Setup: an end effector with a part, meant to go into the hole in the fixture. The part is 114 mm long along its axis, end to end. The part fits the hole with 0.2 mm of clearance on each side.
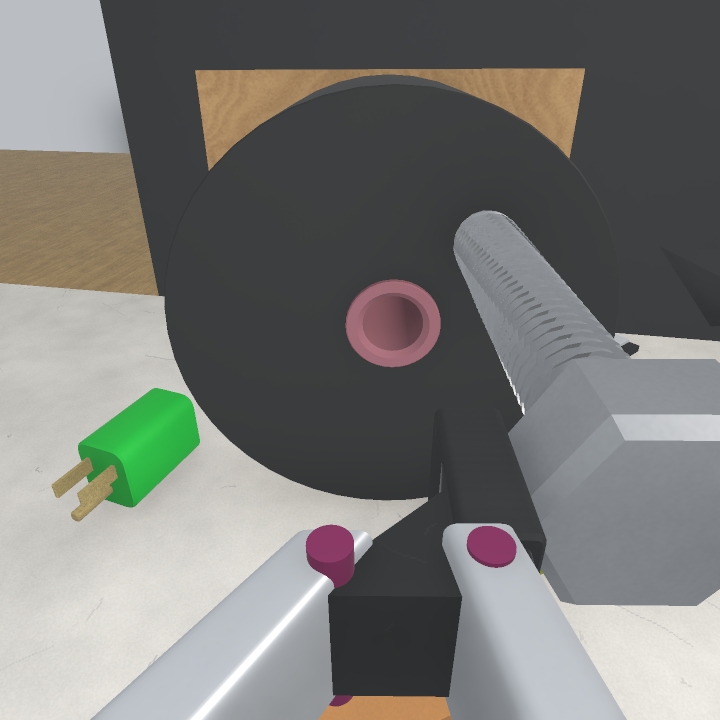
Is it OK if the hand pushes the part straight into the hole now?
No. Move the part 34.8 mm to the left and 20.4 mm further from the camera. Then slide it straight in.
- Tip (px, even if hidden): (485, 241)
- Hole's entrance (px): (393, 326)
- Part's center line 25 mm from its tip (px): (503, 270)
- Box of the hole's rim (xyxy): [362, 298, 423, 353]
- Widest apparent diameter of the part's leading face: 62 px
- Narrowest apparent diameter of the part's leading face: 55 px
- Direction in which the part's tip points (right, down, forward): [0.01, -0.49, 0.87]
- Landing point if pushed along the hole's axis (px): (483, 239)
